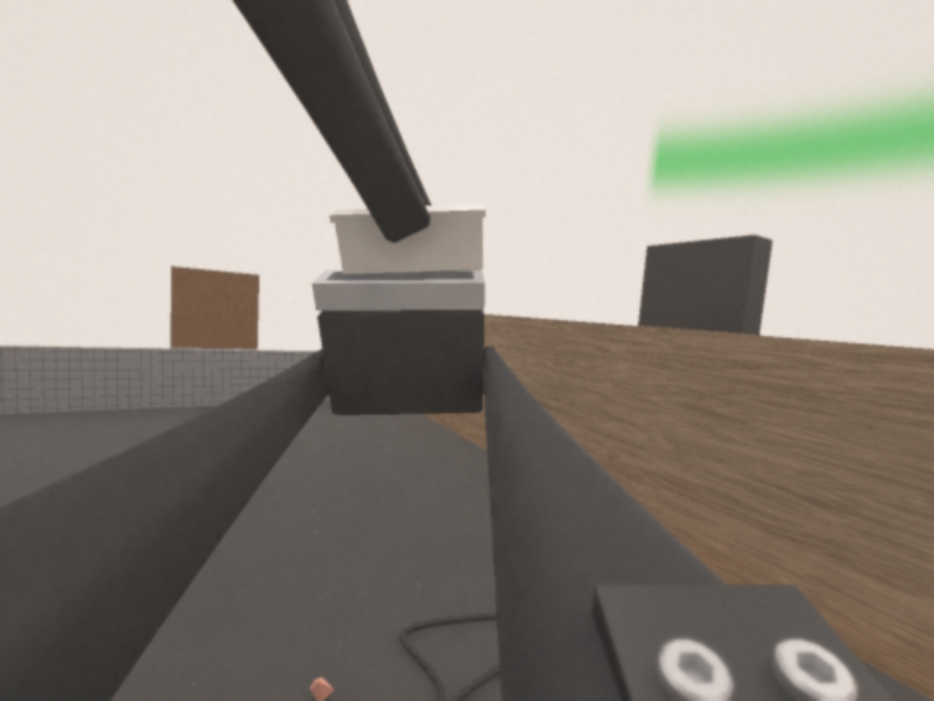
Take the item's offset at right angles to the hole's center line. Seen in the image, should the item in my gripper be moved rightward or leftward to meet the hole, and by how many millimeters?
Leftward, 3.6 mm

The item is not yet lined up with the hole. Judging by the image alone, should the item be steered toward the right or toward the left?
Toward the left

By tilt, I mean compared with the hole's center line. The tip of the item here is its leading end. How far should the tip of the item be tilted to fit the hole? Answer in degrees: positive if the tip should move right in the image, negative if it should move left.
-2°

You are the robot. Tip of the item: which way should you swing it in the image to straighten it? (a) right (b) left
b

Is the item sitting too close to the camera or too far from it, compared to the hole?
Too far

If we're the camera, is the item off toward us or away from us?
away from us

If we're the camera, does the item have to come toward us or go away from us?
toward us
